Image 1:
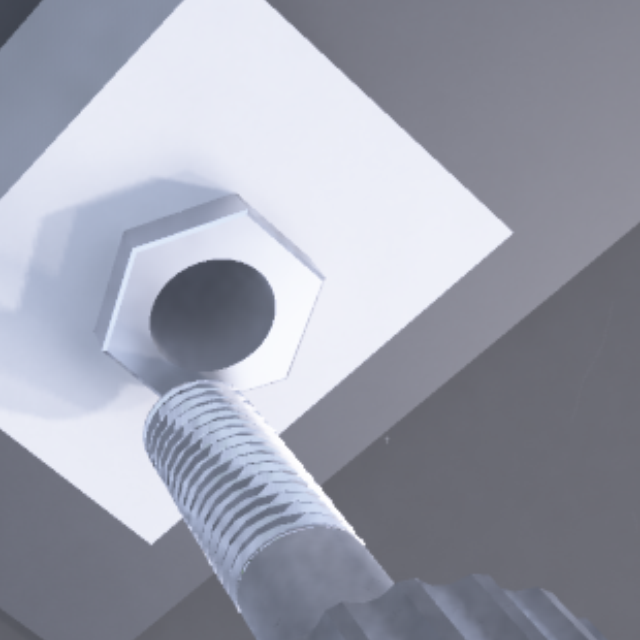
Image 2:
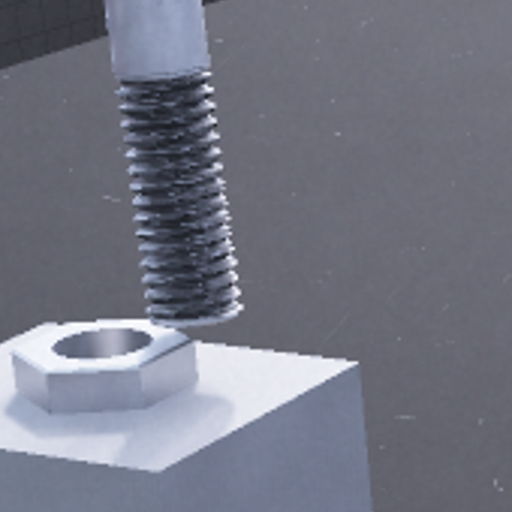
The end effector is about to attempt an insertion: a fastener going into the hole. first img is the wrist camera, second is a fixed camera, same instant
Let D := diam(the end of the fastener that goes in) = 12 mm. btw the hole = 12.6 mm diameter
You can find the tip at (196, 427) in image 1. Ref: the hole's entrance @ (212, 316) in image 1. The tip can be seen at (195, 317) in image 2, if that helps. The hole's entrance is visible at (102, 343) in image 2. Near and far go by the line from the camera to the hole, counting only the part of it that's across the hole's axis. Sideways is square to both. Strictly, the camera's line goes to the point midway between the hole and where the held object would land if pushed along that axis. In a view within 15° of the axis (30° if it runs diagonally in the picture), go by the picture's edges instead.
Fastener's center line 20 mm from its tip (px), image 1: (261, 521)
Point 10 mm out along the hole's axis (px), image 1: (234, 356)
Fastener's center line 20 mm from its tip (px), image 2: (173, 157)
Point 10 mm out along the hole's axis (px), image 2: (92, 265)
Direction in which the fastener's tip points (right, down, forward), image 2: [0.09, 0.94, 0.32]
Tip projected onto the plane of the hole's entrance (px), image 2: (197, 334)
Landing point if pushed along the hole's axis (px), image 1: (192, 417)
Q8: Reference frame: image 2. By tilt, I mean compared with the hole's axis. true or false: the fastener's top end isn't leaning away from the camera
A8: false
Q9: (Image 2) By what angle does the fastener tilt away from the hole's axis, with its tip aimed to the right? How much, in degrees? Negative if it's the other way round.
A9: 1
